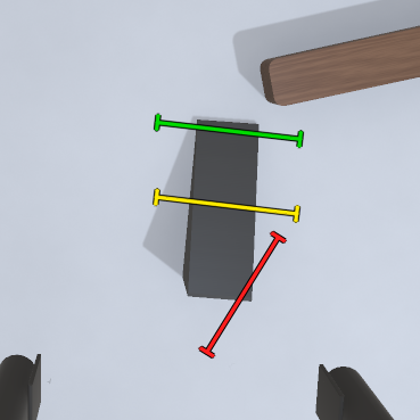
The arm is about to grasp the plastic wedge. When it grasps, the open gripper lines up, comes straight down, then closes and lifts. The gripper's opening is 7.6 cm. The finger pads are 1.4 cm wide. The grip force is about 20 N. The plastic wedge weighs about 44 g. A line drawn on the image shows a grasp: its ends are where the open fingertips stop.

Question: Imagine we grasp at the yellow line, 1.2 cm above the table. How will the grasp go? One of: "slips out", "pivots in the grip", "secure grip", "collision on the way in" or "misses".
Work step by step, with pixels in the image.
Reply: Open fingertips: [156, 197] and [296, 213]
Way in: clear.
The fingers overlap it by 0.6 cm from their tips.
Width at the pads: 3.3 cm
Once gripped, the pads press on it head-on.
Weight: about 44 g
Center of mass: [220, 228], 1.3 cm horizontally from the middle of where it's gripped
The pads can hold that.
Answer: secure grip
